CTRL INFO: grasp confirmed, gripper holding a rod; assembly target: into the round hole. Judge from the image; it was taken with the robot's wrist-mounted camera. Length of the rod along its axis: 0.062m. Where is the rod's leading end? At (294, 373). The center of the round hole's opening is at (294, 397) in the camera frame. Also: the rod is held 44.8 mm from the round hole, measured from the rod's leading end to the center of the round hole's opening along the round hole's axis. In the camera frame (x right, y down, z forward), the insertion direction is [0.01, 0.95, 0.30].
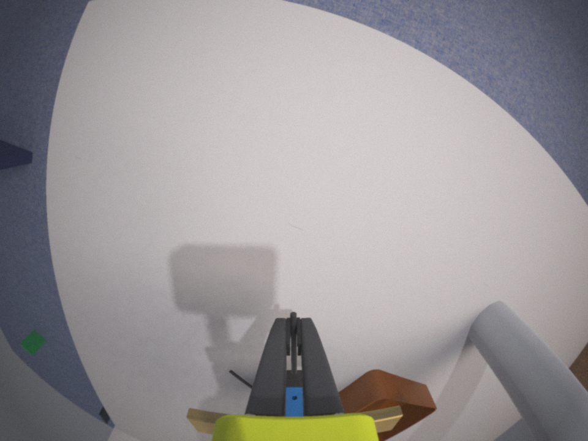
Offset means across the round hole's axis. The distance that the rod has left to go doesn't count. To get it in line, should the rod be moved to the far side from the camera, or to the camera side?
To the far side from the camera, 3.5 mm.
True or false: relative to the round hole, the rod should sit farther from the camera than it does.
True
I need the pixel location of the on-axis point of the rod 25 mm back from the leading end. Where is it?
(293, 352)
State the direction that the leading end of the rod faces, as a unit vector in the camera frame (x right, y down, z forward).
[0.01, 0.95, 0.30]
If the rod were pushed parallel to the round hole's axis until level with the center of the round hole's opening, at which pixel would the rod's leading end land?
(294, 400)
